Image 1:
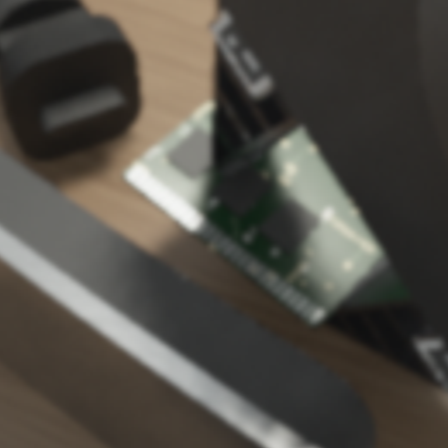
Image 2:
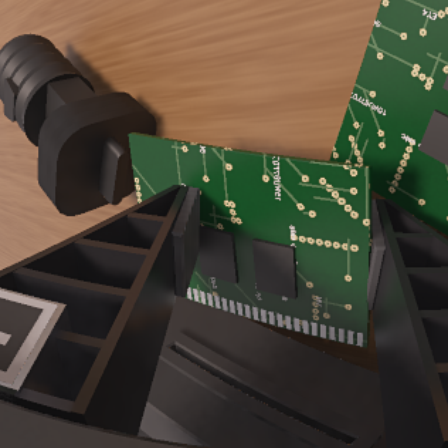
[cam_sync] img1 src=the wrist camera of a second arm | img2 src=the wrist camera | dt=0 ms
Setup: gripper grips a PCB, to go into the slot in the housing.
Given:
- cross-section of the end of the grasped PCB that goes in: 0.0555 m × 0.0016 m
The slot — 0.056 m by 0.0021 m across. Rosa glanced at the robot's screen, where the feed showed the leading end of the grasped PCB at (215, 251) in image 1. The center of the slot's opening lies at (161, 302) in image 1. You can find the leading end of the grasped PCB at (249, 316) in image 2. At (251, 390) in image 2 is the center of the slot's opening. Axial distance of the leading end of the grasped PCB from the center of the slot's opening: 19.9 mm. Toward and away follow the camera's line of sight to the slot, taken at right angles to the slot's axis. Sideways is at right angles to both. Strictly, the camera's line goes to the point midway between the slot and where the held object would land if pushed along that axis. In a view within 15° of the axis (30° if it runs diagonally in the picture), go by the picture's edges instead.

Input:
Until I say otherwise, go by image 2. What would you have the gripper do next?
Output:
Twist the PCB 11.0° clockwise, as seen from its tail end. Shift the PCB 1.5 mm left and 4.6 mm towards the camera. Then guide it straight in.
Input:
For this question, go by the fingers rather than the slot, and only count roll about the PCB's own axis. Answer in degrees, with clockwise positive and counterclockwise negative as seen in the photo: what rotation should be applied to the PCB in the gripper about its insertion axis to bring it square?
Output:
-25.7°
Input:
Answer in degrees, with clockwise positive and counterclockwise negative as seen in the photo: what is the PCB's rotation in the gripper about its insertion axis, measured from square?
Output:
+25.7°
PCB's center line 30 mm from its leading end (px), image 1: (297, 171)
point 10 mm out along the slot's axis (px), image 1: (192, 272)
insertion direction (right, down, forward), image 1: [-0.58, 0.56, -0.60]
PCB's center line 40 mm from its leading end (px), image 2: (234, 153)
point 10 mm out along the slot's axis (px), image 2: (247, 361)
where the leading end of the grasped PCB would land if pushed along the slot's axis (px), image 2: (256, 377)
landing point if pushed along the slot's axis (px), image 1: (154, 309)
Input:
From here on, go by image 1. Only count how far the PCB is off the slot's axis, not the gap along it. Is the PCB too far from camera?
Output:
Yes
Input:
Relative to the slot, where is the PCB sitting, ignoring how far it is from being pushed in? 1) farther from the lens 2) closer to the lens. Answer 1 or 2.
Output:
1
